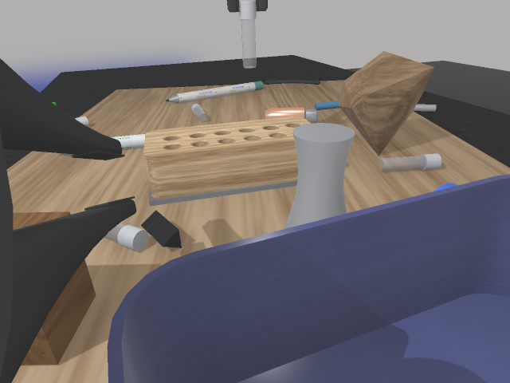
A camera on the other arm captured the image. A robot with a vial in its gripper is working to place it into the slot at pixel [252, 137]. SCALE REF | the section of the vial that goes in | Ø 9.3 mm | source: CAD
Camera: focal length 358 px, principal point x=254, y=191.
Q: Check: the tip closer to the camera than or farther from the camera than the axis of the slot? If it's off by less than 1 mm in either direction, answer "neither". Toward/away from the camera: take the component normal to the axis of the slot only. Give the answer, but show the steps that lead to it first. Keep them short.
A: Tip at x=249, y=67, slot at x=252, y=137
Gap along the axis ≈ 38.9 mm
Pushed straight in, it lands at x=251, y=121
Its miss has a component of 16.0 px farther from the camera
Scale that way ≈ 0.43 px/mm
Offset = 16.0 / 0.43 = 37.2 mm
=> Farther
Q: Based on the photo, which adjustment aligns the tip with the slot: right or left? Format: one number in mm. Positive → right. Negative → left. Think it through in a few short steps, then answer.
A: Tip at x=249, y=67, slot at x=252, y=137
Gap along the axis ≈ 38.9 mm
Pushed straight in, it lands at x=251, y=121
Its miss has a component of 0.5 px left
Scale that way ≈ 1.41 px/mm
Offset = 0.5 / 1.41 = 0.4 mm
=> 0.4
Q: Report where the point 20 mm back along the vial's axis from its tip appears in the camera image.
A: x=248, y=36
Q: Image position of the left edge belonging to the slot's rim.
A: x=244, y=137
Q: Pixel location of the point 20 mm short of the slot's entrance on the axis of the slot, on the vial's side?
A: x=251, y=107
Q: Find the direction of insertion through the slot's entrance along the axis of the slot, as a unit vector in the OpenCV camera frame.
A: [0.03, 0.89, 0.46]
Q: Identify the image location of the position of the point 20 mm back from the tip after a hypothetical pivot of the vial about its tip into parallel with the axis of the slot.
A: x=248, y=36
